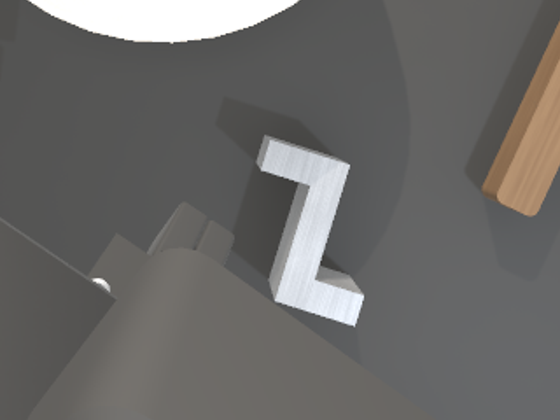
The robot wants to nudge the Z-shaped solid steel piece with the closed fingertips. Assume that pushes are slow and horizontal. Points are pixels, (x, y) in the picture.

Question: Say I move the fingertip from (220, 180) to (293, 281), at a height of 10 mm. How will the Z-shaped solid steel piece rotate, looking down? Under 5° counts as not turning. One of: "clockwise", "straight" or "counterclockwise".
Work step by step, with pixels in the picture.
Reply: In the picture, it goes mostly down.
The center of mass is at (307, 225).
The push's line passes left of the center of mass.
Pushing down, left of the center of mass, turns it counterclockwise.
Answer: counterclockwise
